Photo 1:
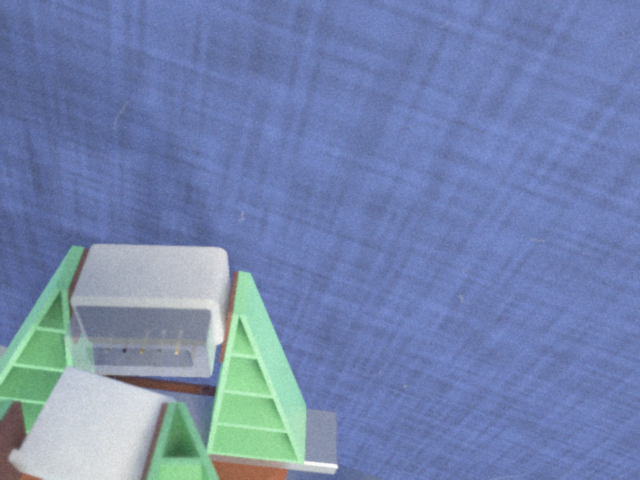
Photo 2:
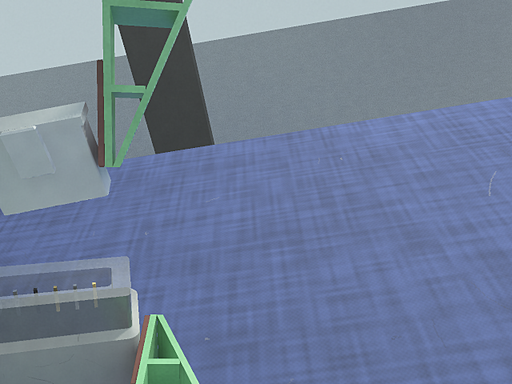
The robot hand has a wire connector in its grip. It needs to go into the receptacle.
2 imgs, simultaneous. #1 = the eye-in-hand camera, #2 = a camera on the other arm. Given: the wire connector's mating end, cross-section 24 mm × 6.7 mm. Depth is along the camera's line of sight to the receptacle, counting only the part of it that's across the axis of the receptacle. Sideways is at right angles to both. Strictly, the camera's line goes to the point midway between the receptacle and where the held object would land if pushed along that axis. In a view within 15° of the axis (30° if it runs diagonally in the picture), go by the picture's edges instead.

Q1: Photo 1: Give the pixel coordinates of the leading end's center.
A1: (122, 387)

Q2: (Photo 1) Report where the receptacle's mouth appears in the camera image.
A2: (140, 357)

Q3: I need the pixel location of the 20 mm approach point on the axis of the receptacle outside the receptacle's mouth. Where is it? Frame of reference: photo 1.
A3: (120, 434)

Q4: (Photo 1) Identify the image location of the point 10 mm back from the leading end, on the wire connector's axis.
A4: (100, 432)

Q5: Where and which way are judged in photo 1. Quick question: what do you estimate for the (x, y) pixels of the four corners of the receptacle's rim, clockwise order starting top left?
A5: (84, 347), (190, 349), (193, 367), (91, 365)

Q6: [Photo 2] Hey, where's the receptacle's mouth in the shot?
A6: (54, 281)

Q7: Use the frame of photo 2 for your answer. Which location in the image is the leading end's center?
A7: (59, 198)

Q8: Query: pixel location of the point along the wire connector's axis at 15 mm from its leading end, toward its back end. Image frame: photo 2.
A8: (33, 142)

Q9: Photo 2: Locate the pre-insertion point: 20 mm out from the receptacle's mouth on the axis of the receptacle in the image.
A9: (43, 202)

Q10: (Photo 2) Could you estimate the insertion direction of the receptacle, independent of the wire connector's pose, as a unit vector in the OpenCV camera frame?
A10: [-0.06, 0.90, 0.44]

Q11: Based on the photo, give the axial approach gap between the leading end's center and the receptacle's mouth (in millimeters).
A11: 15.2

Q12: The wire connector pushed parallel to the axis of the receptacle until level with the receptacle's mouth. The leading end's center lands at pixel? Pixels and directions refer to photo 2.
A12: (66, 253)

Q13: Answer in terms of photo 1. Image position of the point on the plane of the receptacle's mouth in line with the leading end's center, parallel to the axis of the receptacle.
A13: (138, 329)

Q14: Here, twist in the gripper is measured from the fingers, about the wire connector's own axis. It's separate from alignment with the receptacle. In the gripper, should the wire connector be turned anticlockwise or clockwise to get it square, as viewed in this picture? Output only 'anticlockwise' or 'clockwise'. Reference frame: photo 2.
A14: anticlockwise

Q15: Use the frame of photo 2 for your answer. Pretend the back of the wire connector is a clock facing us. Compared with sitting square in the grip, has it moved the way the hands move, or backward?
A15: It has moved the way the hands move, 4°.

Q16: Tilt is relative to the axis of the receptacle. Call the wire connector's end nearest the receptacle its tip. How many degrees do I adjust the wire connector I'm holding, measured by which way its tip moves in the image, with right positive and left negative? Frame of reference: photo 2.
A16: -15°

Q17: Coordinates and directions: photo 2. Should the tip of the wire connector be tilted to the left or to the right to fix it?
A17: The tip should be tilted to the left.

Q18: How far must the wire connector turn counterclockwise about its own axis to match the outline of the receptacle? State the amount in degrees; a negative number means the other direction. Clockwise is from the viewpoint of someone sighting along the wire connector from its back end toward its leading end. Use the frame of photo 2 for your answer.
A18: 7

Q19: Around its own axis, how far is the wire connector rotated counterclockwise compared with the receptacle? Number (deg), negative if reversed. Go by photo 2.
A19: -7

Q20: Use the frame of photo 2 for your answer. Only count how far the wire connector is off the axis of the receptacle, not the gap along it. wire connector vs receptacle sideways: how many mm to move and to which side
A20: 3.3 mm, left

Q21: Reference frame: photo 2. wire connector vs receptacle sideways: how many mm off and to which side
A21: 3.3 mm, right

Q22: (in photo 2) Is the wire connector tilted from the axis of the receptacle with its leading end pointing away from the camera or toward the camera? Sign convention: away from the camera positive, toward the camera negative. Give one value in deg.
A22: 5

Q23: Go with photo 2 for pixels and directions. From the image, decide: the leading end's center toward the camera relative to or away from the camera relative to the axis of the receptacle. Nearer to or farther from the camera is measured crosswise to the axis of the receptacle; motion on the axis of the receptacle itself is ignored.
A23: away

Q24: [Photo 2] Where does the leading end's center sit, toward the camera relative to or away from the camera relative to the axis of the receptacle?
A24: away
